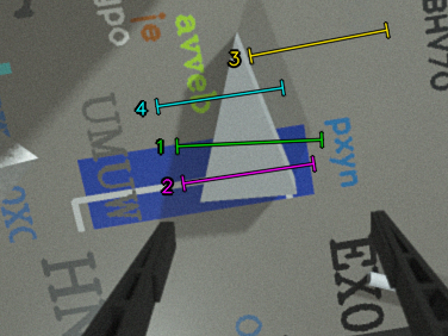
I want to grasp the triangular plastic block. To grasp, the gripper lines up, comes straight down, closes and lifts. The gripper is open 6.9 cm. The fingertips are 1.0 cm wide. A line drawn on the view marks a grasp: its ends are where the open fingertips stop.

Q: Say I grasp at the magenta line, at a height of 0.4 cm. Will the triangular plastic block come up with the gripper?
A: Yes
